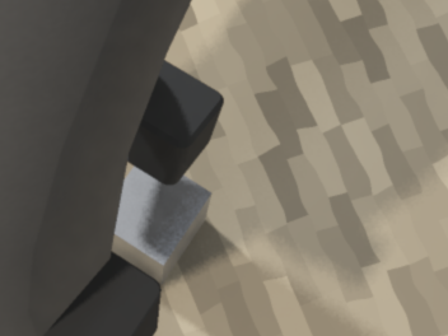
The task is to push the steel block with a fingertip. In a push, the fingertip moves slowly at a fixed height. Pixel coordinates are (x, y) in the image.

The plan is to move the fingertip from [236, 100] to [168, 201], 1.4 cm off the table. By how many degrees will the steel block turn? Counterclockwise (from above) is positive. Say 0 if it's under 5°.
0
